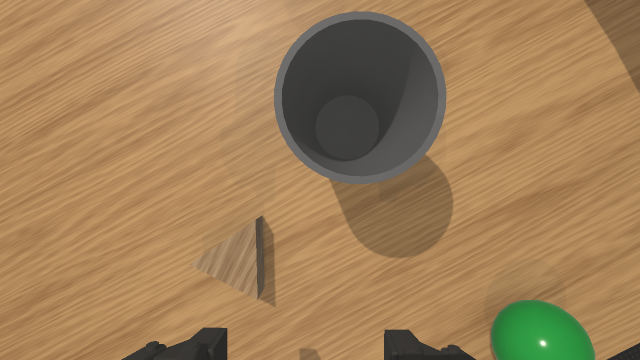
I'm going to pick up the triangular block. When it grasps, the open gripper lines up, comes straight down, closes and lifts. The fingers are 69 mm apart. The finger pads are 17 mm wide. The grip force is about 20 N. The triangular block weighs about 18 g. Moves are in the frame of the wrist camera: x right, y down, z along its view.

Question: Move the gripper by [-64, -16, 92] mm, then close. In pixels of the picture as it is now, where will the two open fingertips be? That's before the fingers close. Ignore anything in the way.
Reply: [173, 260] and [269, 261]

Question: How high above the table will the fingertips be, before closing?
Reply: 8 mm

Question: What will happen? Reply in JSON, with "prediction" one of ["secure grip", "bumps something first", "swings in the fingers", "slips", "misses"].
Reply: {"prediction": "secure grip"}

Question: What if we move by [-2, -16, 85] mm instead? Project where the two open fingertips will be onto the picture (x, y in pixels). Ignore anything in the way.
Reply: [258, 263] and [357, 263]

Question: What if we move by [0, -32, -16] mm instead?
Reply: [216, 285] and [392, 286]

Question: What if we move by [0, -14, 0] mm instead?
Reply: [227, 315] and [384, 316]

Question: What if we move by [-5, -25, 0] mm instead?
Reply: [217, 289] and [373, 290]

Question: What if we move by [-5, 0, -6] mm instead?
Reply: [211, 353] and [374, 355]
